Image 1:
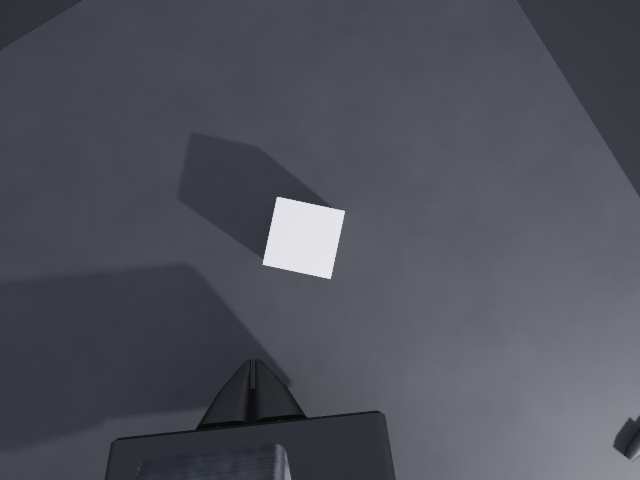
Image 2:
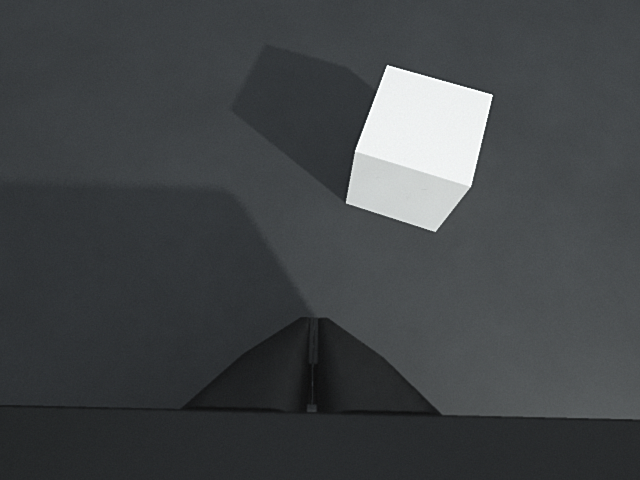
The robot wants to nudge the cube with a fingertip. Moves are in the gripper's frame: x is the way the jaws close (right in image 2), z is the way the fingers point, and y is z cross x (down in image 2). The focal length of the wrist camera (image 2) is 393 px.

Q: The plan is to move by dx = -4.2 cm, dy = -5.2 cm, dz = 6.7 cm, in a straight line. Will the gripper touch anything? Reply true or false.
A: false

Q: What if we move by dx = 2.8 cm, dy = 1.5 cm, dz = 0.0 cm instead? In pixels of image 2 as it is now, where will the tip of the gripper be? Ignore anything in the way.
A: (392, 372)
